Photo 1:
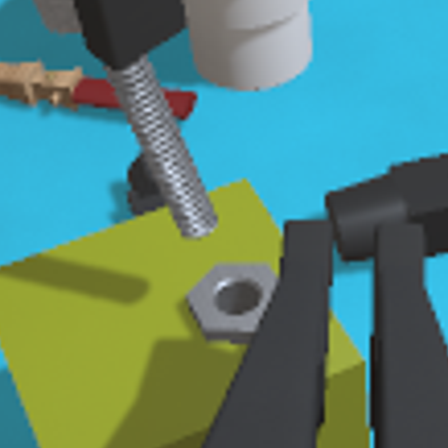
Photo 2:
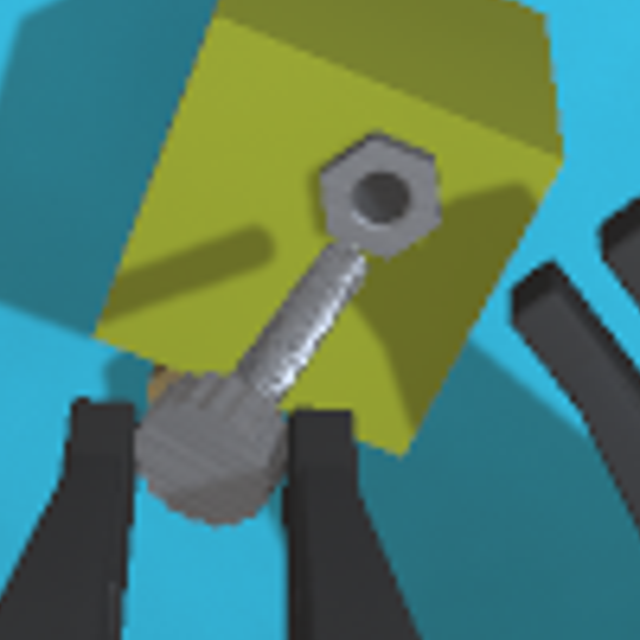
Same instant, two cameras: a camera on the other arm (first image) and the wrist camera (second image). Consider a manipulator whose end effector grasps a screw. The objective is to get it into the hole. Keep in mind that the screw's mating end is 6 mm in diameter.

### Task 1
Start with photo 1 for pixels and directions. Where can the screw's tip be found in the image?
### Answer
[200, 227]

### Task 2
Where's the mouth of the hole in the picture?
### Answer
[237, 295]

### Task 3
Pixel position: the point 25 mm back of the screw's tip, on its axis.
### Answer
[131, 75]

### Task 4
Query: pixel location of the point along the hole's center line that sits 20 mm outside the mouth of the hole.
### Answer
[219, 198]

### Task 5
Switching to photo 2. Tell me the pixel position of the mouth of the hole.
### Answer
[380, 200]

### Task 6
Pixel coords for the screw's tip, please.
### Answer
[343, 263]

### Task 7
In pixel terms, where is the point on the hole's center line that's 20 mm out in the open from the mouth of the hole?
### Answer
[373, 279]

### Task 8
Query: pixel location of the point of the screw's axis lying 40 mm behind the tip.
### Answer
[205, 459]

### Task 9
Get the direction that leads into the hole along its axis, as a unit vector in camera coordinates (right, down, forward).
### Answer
[0.10, -0.59, 0.80]

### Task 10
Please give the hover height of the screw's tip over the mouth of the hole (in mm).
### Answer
13.3 mm

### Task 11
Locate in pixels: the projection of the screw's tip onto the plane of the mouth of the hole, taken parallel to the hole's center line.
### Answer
[349, 212]

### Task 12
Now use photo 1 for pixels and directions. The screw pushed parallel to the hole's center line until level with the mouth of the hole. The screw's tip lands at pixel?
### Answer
[212, 290]

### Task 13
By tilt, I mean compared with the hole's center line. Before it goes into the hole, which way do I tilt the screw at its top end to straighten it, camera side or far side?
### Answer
Camera side

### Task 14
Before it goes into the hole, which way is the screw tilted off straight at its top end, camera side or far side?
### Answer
Far side

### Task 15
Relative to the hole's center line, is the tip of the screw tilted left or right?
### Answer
right

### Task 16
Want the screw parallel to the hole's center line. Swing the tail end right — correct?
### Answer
yes

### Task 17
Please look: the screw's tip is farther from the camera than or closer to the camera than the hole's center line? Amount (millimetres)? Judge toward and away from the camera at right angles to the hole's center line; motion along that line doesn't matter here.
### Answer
farther, 2.0 mm
